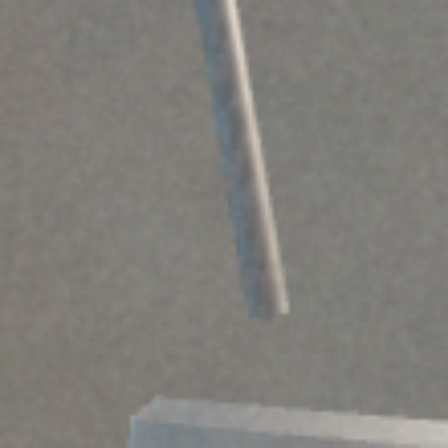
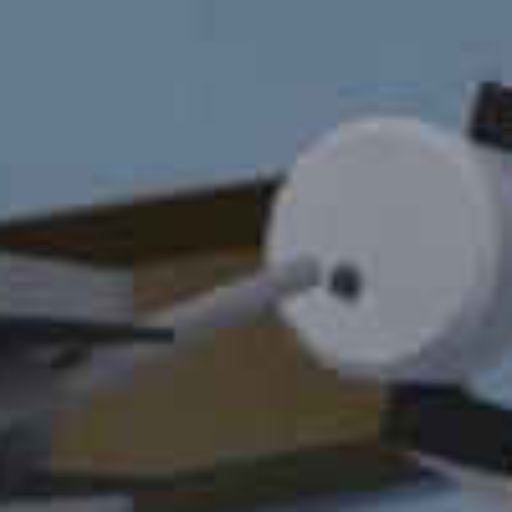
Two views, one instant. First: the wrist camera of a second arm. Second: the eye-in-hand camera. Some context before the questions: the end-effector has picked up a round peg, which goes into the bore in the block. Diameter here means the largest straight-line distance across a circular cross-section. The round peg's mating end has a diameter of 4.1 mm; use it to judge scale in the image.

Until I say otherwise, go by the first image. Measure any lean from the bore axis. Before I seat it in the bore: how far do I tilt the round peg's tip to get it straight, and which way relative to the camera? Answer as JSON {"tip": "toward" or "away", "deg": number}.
{"tip": "toward", "deg": 7}
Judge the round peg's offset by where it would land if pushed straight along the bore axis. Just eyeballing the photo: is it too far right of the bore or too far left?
It's too far right.
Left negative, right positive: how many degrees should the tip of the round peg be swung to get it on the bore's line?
-15°
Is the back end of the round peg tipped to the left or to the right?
left
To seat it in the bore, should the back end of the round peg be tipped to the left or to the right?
right
